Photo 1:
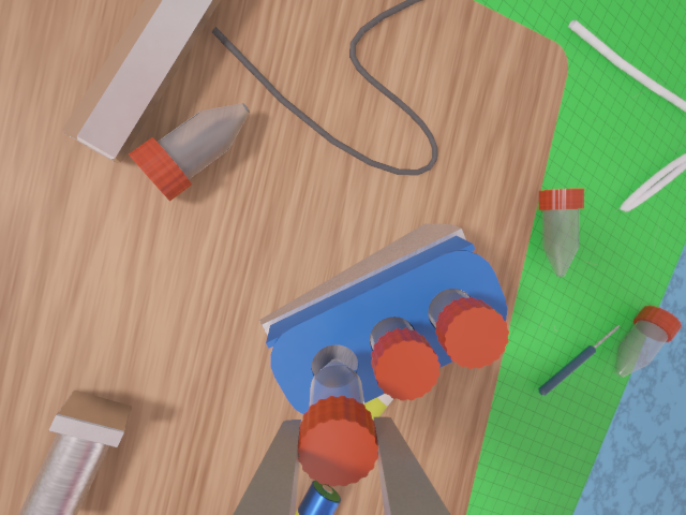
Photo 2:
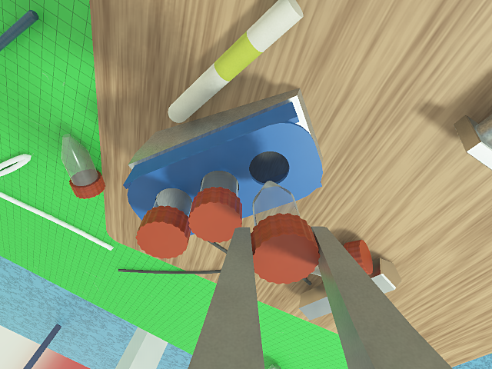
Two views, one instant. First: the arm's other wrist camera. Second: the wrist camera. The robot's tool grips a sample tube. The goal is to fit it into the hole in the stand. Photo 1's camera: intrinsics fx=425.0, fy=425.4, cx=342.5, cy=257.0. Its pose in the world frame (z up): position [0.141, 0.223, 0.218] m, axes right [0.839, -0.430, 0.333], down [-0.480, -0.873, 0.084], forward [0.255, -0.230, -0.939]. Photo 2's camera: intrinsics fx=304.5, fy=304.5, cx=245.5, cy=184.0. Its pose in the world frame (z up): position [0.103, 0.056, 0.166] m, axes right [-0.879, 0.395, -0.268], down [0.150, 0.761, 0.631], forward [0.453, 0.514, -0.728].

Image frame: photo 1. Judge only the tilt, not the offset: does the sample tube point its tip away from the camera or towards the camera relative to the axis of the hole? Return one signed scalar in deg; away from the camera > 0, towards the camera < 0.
-3

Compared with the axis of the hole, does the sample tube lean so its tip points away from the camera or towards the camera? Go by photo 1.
Towards

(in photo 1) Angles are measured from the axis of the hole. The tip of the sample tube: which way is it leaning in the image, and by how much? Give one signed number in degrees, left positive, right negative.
-3°

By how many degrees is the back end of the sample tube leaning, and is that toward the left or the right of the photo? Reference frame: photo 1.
3°, toward the left.

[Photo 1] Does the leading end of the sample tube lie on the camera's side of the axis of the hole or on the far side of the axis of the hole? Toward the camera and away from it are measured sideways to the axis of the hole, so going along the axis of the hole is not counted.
Camera's side

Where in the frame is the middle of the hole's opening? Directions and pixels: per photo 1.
(335, 366)

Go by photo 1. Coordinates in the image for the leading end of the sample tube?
(335, 364)

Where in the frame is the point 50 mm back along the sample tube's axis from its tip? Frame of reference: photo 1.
(338, 445)

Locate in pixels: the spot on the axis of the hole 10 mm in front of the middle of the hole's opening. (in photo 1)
(336, 377)

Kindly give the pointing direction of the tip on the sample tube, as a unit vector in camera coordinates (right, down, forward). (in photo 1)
[-0.03, -0.28, 0.96]

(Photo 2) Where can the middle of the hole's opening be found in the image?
(269, 169)

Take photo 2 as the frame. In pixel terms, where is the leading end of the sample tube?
(269, 185)

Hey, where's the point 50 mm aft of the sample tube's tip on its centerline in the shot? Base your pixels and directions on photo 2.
(284, 253)

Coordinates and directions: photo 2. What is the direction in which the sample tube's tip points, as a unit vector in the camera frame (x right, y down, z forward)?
[-0.04, -0.51, 0.86]

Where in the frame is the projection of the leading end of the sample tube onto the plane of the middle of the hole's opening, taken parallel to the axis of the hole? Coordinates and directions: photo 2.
(268, 177)

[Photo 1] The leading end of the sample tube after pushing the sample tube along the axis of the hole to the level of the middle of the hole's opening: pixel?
(334, 356)

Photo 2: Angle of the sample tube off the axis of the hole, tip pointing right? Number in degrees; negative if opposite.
-3

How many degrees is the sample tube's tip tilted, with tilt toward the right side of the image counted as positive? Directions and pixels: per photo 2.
-3°
